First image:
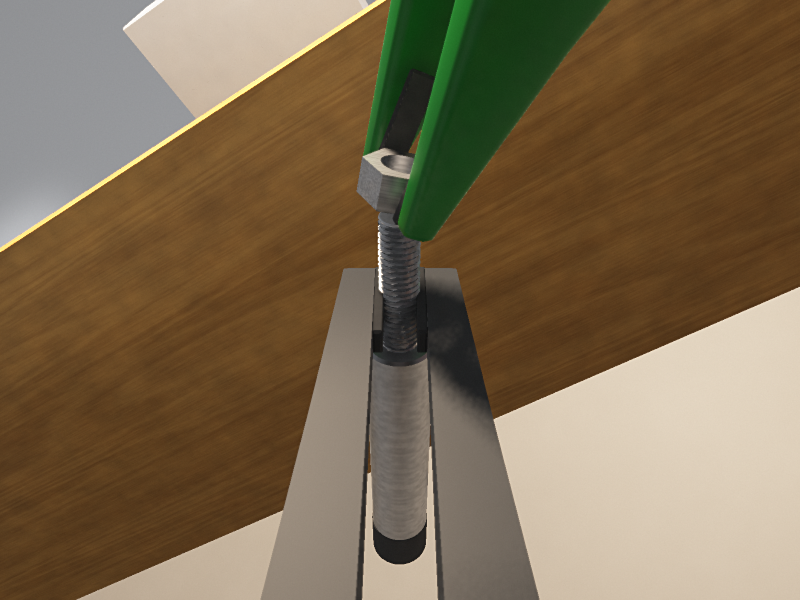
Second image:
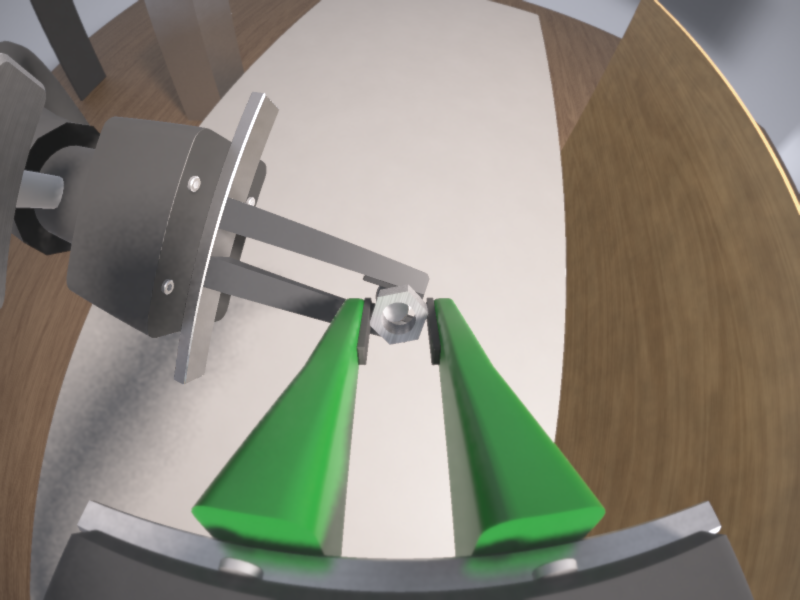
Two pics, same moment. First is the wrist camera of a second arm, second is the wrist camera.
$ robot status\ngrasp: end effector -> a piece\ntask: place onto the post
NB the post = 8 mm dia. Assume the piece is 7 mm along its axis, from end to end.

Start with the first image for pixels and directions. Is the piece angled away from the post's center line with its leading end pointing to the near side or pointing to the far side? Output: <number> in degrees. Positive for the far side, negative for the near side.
-2.1
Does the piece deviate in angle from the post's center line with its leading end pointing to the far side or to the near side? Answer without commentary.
Near side
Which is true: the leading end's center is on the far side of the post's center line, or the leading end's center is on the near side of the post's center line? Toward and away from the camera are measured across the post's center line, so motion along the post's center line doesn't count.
Far side
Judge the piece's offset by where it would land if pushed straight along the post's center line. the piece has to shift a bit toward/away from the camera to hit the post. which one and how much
toward, 1.3 mm
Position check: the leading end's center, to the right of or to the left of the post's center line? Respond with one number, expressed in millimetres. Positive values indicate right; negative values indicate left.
-0.4
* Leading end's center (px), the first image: (397, 200)
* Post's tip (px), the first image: (399, 215)
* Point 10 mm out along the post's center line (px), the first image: (399, 162)
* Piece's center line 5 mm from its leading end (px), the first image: (402, 174)
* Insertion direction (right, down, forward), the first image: [0.00, 0.82, 0.58]
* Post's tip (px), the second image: (394, 308)
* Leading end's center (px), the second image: (399, 309)
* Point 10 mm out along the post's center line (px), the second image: (393, 314)
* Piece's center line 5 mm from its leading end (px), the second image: (398, 316)
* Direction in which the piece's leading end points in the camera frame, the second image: [0.03, -0.30, 0.95]
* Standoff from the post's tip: 2.4 mm
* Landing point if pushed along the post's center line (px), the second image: (399, 308)
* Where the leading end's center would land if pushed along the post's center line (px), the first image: (397, 212)
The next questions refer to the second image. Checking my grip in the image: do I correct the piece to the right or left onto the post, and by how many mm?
Left, 1.3 mm
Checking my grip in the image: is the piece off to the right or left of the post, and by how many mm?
Right, 1.3 mm
